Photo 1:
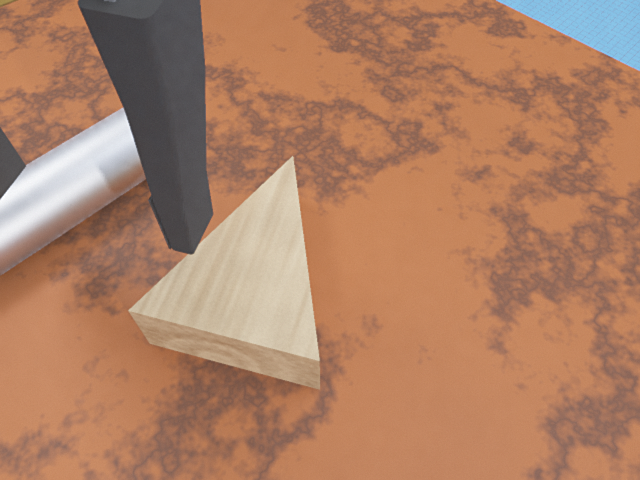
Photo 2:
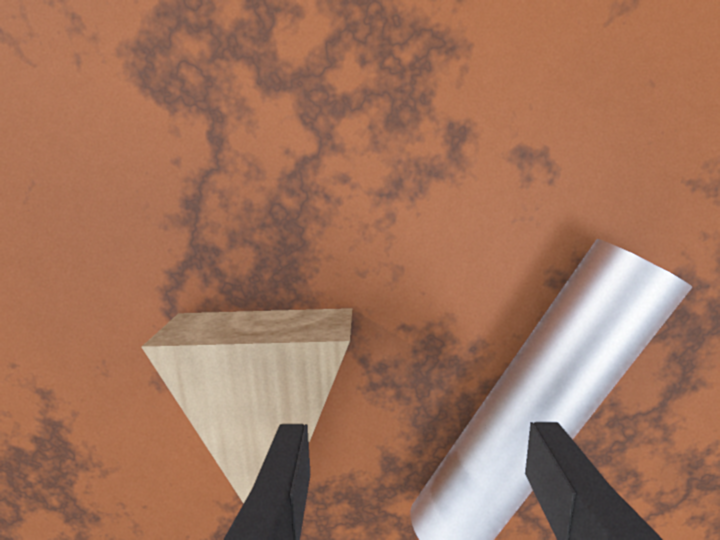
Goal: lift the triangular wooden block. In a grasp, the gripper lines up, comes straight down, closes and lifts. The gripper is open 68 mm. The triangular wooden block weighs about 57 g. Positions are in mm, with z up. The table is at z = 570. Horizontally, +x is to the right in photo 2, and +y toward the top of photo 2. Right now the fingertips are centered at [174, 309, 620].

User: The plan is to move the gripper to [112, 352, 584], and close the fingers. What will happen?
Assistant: The fingers miss it, and close on air.

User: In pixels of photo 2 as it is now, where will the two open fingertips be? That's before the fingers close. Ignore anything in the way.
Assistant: [149, 282] and [333, 279]

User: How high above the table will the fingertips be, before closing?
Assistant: 14 mm
